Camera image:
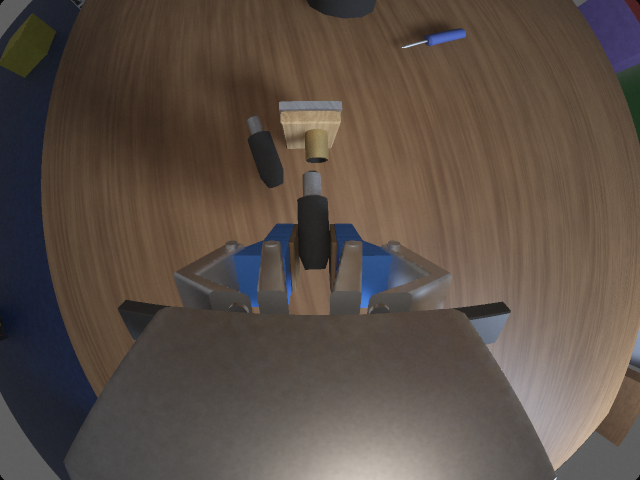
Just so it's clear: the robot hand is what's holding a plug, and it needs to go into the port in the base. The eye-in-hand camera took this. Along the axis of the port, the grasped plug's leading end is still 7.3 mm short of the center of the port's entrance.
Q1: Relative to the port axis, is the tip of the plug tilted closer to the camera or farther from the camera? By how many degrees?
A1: Farther, 10°

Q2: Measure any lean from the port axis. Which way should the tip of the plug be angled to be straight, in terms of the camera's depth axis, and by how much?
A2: Toward the camera, 10°

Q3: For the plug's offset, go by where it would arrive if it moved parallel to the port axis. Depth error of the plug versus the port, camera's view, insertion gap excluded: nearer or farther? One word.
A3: nearer

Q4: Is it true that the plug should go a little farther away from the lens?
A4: Yes

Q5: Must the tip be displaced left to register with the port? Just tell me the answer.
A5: No

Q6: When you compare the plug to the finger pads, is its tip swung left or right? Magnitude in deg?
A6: Left, 2°
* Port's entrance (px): x=317, y=160
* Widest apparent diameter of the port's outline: 18 px
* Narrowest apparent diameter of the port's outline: 5 px
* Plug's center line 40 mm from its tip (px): x=314, y=254
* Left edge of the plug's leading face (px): x=305, y=173
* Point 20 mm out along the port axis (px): x=318, y=198
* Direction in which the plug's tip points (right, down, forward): [-0.04, -0.99, 0.11]
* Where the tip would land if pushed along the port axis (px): x=311, y=158
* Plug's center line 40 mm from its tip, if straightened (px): x=313, y=254
